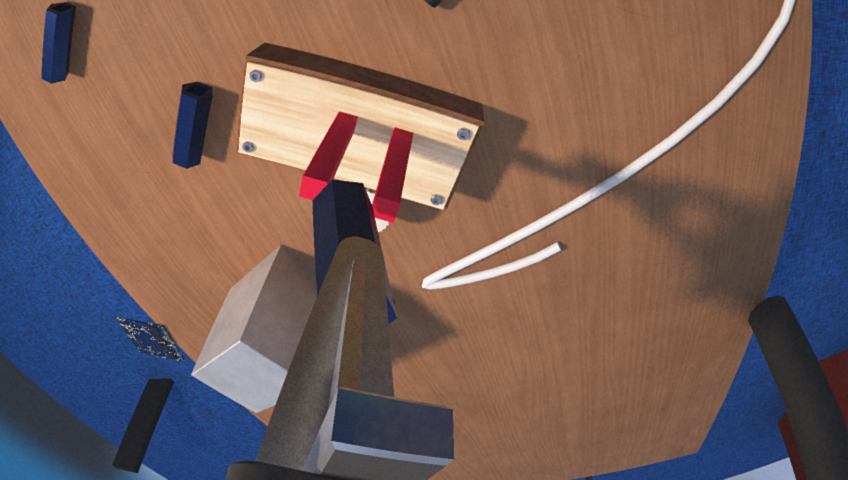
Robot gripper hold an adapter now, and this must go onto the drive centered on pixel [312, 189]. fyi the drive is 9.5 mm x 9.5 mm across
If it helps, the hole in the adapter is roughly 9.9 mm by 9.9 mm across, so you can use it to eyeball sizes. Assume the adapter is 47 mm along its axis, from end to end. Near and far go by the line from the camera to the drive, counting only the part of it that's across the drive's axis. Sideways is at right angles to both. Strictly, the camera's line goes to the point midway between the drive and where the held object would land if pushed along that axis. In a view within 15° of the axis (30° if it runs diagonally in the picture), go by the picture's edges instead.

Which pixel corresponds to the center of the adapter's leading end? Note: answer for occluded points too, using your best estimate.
(342, 202)

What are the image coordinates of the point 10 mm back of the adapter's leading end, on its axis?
(345, 221)

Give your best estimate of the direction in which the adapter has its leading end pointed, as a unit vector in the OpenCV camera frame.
[-0.22, -0.67, 0.71]

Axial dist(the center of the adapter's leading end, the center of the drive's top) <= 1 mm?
No

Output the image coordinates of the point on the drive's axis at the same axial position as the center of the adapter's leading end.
(303, 209)

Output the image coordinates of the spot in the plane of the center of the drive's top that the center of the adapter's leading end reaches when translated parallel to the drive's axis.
(349, 183)

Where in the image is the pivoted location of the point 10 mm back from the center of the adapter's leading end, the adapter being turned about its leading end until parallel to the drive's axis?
(335, 221)

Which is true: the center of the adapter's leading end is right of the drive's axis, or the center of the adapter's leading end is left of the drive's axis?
Right

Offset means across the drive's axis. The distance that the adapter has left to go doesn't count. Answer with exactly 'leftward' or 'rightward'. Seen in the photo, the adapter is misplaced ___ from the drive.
rightward

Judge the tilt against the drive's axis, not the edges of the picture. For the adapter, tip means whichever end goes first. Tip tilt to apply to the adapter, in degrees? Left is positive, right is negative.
-16°

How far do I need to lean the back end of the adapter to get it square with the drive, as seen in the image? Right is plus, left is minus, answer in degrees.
-16°

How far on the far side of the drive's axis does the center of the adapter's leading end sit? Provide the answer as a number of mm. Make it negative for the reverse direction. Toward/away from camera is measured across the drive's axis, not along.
-8.9

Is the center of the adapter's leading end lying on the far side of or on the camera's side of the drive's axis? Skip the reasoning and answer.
Camera's side
